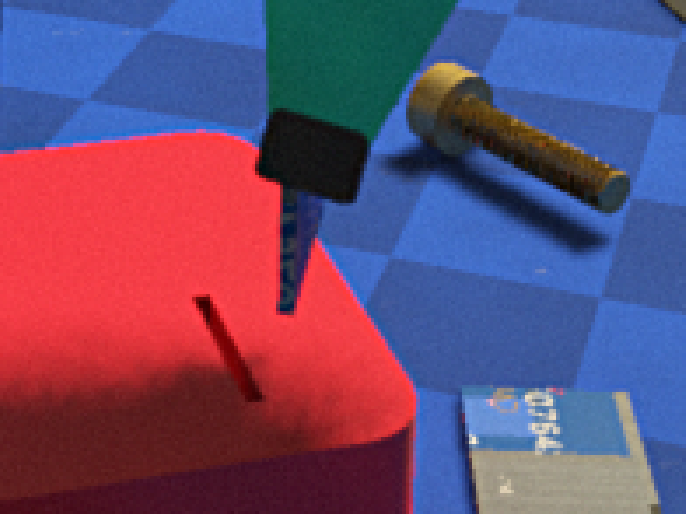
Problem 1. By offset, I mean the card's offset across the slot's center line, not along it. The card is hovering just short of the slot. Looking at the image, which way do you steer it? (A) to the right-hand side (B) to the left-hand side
B
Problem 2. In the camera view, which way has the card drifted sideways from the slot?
To the right
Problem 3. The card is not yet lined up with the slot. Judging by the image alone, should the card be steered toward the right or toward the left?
Toward the left
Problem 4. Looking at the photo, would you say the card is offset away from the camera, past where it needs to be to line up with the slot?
No
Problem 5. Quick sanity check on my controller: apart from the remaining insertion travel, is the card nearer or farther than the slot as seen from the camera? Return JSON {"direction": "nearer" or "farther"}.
{"direction": "nearer"}
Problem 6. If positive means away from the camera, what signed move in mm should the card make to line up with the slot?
+3 mm
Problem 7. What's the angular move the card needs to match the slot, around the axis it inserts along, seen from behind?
27.3 degrees counterclockwise
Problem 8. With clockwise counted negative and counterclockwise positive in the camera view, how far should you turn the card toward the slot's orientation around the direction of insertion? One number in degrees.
+27.3°
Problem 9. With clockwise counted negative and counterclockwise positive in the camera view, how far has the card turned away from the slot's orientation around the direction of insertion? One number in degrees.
-27.3°
